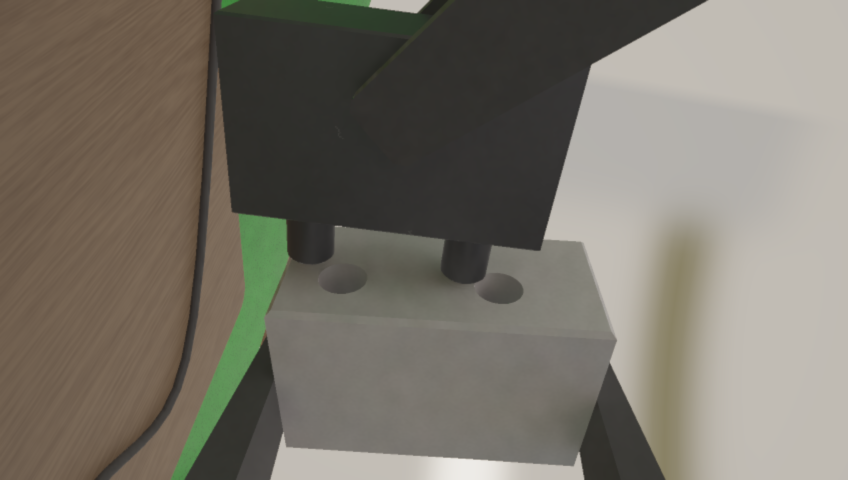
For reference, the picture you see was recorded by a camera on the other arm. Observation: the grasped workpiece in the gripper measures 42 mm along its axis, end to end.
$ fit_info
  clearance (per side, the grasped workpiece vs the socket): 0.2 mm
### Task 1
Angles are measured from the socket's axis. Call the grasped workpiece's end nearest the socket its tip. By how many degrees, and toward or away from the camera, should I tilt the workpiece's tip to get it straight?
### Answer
2 degrees, away from the camera.

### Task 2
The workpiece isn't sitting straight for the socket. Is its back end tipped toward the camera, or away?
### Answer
Away

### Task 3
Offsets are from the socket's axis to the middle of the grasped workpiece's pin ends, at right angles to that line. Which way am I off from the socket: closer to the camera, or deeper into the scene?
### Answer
Deeper into the scene.

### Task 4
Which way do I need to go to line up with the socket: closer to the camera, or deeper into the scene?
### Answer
Closer to the camera.

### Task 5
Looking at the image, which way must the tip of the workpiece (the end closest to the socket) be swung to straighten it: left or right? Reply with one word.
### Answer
right

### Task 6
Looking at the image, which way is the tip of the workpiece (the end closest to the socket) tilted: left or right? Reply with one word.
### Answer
left

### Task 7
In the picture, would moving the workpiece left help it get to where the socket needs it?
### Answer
No

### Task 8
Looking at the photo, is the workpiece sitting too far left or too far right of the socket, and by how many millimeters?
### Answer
Too far left, 6.3 mm
